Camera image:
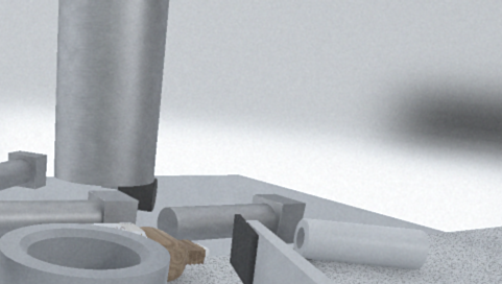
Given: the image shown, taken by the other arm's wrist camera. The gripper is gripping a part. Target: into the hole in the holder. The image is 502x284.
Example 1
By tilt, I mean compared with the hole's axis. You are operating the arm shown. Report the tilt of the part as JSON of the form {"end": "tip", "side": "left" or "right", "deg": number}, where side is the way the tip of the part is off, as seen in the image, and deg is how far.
{"end": "tip", "side": "right", "deg": 2}
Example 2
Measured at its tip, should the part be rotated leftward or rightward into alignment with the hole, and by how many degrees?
Leftward, 2°
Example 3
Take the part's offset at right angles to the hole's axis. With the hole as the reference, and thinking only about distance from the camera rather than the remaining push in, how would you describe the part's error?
Further from the camera than the target
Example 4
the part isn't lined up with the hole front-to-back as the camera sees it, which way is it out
back, away from the camera
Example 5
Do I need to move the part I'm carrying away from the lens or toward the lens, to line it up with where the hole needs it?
I need to move it toward the lens.
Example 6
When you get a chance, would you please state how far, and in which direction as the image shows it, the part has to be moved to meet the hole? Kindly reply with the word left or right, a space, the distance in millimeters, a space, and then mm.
left 3.3 mm
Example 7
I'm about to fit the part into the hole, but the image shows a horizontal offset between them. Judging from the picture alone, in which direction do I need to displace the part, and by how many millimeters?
Left, 3.3 mm.
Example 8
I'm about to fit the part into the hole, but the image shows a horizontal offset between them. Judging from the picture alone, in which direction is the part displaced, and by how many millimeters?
Right, 3.3 mm.
